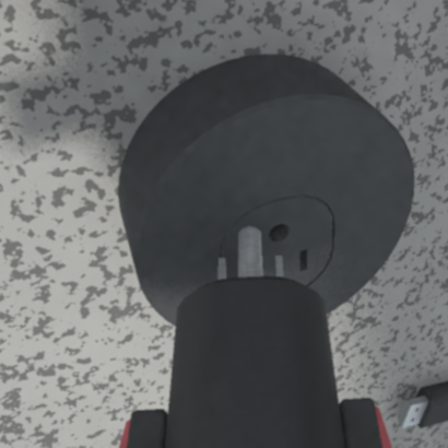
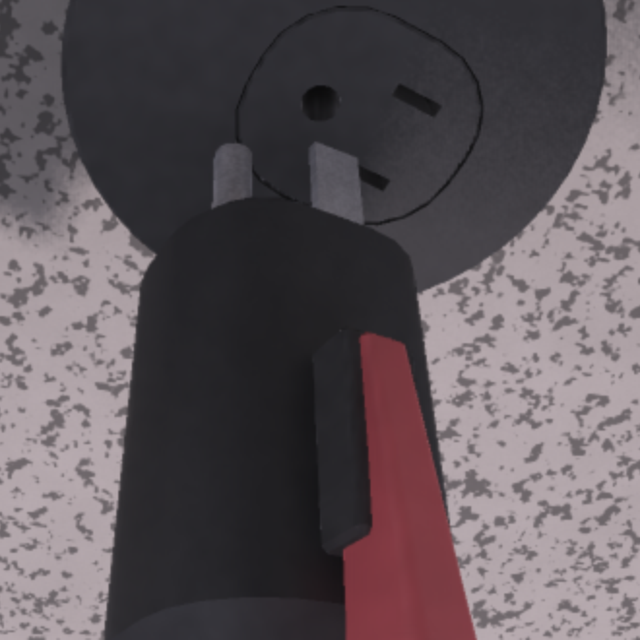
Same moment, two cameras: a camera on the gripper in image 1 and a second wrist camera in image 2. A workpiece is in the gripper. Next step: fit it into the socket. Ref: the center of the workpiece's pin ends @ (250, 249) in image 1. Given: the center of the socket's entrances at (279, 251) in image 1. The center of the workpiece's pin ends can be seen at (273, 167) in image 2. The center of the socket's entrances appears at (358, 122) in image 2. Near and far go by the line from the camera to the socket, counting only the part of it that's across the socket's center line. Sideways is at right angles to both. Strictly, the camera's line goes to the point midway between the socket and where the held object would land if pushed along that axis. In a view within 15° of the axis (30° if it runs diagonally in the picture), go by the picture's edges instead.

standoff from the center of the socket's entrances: 5 mm
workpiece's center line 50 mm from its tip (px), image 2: (280, 564)
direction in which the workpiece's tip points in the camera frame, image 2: [0.01, -0.75, 0.66]
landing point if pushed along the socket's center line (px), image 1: (242, 235)
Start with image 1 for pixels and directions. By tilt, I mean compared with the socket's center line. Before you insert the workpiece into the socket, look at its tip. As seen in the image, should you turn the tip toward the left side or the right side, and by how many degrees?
The left side, 20.3 degrees
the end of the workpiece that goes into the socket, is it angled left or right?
right
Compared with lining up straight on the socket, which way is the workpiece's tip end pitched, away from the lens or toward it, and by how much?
Toward the lens, 2.8°
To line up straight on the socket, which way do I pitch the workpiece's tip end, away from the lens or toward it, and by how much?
Away from the lens, 2.8°
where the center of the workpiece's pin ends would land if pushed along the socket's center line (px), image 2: (272, 149)
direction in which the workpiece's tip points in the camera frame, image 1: [-0.06, -0.64, 0.76]
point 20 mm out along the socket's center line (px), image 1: (314, 311)
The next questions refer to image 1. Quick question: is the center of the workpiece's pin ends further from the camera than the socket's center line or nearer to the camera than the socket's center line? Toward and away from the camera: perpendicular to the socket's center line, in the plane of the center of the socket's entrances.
nearer
